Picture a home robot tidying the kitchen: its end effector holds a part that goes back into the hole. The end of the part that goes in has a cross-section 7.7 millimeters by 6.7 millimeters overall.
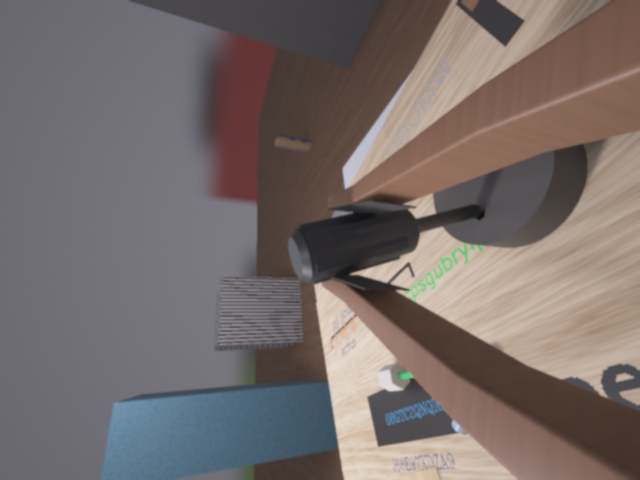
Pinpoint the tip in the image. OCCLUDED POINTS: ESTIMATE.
[476, 210]

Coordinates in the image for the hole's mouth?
[479, 213]

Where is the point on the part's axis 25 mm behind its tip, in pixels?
[440, 219]

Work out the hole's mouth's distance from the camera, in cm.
18.9 cm

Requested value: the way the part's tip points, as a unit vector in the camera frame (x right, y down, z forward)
[0.92, -0.23, 0.32]

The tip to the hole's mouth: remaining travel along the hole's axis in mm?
2.5 mm

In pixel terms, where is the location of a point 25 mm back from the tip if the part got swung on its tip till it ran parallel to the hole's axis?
[440, 205]

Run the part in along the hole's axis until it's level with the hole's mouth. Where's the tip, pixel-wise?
[479, 210]

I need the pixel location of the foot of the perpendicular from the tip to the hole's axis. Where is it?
[476, 213]

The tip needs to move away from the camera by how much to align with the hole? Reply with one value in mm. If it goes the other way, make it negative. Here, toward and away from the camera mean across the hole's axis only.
-0.6

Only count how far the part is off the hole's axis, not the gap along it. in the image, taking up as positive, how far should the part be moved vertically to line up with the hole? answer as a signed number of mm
-1.5 mm

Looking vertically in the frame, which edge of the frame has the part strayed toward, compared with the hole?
The top edge

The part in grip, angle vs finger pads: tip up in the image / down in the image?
up

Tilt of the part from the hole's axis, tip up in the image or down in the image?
up
